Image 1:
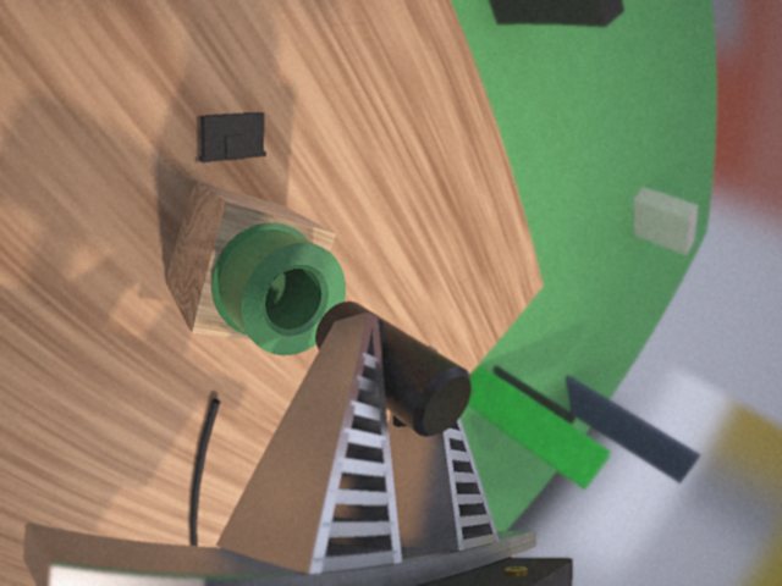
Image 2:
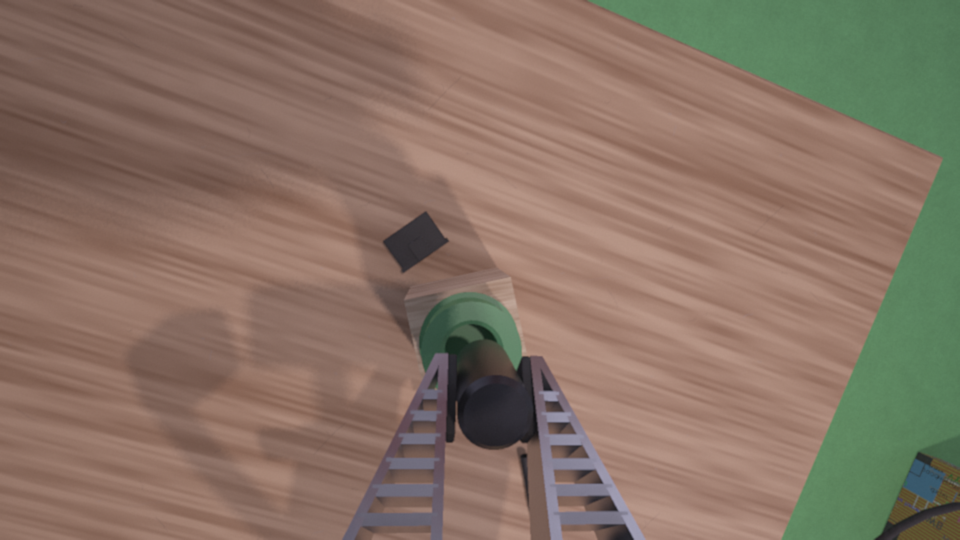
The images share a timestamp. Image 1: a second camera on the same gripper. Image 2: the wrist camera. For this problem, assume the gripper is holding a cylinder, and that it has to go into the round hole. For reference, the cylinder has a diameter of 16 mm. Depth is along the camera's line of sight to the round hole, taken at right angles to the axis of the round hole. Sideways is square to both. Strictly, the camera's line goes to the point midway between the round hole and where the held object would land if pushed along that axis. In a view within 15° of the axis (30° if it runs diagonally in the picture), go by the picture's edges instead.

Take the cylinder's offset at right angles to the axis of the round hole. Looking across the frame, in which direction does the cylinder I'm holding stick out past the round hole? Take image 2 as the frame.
To the right.
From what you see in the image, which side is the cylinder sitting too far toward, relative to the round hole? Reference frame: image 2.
The right
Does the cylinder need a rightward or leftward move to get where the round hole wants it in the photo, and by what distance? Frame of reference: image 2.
Leftward, 2.0 mm
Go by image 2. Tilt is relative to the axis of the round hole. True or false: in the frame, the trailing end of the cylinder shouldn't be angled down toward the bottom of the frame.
True
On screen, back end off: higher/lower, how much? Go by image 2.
Lower, 2.0°
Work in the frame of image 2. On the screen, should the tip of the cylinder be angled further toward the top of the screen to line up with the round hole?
No
